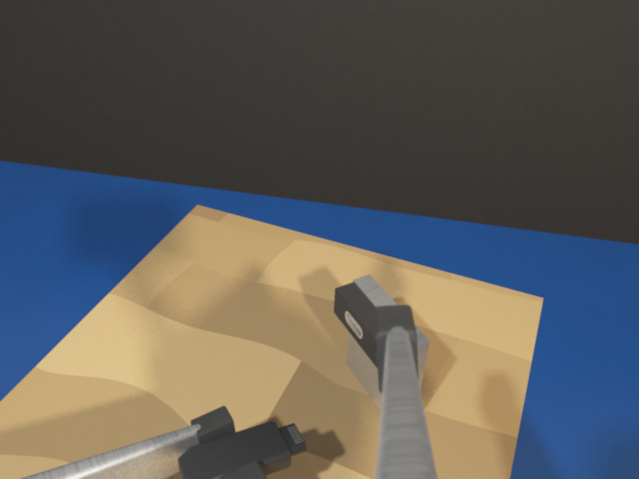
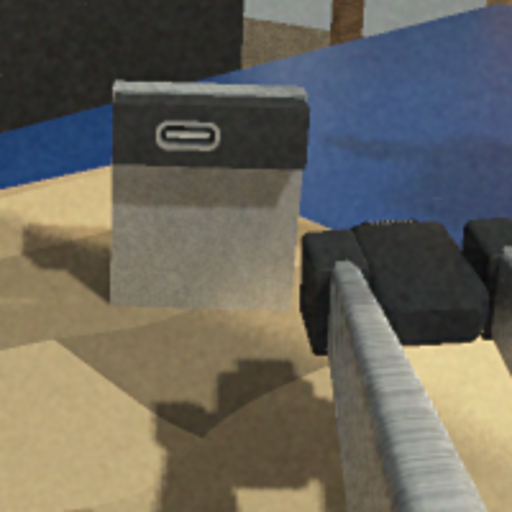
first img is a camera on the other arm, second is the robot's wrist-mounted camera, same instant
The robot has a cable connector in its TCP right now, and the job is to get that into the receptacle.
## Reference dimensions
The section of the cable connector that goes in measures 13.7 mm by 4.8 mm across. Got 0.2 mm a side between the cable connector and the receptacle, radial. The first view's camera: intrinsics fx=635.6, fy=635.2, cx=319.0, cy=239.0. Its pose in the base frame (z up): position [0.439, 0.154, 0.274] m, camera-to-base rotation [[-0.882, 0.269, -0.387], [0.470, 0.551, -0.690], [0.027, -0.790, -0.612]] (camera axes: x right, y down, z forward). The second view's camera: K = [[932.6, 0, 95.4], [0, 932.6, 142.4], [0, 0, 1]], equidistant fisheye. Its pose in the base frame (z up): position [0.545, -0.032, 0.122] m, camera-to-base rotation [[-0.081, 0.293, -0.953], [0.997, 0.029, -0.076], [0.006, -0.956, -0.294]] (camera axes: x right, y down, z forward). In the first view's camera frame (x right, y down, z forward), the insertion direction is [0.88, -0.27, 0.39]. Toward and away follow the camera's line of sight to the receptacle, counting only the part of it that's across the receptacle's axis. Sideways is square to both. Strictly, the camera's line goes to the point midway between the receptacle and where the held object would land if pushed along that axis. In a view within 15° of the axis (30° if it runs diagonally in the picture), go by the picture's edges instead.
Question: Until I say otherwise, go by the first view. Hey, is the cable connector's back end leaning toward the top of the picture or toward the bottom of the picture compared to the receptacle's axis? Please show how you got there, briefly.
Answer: Tip at [300, 436]
30 mm back along its center line: [230, 460]
If it were straight, that would be at [231, 466]
The difference has a component of 6.6 px toward the top of the picture
At about 2.64 px/mm, that's 6.6 / 2.64 = 2.5 mm
Its back end leans asin(2.5 / 30) = 5° that way, so its tip points toward the bottom of the picture
So: up

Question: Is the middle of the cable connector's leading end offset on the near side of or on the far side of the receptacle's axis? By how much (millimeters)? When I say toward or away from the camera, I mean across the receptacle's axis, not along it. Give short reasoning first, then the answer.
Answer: The first view: tip at [300, 436], receptacle at [353, 324]
The second view: tip at [389, 230], receptacle at [187, 136]
Let g be the gap along the axis, d the offset away from the first view's camera, and s the offset downward in the first view
s ≈ 36.5 mm
In the first view it looks 36.7 mm out along the axis: 0.92 g + 0.39 d - 0.03 s = 36.7
In the second view it looks 41.4 mm across the axis (right is positive): -0.65 d + 0.76 s = 41.4
Solving: g = 50.0 mm, d = -21.0 mm
So: near side, 21.0 mm

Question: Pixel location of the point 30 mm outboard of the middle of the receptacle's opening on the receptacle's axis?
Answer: [297, 345]

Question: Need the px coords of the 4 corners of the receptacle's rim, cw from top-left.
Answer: [346, 311], [361, 330], [360, 338], [346, 319]

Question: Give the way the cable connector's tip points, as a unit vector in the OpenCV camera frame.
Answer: [0.90, -0.19, 0.39]

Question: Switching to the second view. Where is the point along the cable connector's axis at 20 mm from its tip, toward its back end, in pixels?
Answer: [407, 264]

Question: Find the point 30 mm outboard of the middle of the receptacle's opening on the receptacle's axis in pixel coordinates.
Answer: [189, 174]

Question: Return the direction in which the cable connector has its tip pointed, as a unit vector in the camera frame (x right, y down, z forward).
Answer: [0.13, -0.23, 0.96]

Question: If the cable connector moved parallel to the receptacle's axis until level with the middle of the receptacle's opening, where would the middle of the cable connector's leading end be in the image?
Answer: [348, 157]

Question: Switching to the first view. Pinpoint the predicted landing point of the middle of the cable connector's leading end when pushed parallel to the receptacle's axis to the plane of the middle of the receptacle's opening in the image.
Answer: [401, 392]
